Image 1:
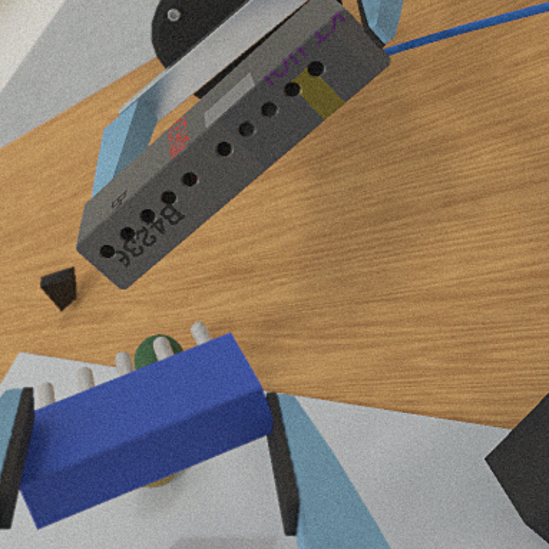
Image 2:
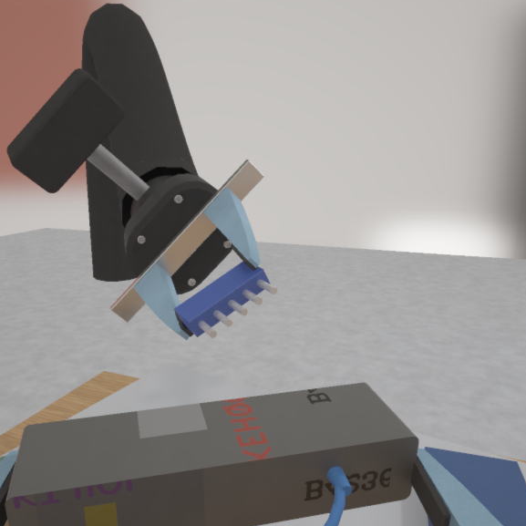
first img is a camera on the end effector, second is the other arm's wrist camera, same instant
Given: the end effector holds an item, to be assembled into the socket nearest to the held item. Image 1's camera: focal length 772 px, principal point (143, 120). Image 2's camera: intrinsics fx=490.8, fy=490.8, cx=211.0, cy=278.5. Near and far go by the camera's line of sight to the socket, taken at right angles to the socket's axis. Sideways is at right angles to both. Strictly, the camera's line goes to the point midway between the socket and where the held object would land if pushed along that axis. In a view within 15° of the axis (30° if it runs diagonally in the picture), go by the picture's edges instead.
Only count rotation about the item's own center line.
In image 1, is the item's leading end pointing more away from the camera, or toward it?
away
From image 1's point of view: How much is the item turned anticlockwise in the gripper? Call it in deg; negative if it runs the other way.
+19
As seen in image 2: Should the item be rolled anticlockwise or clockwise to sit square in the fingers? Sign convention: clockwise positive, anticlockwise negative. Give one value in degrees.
-19
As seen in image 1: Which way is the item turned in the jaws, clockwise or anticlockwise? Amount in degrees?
19° anticlockwise
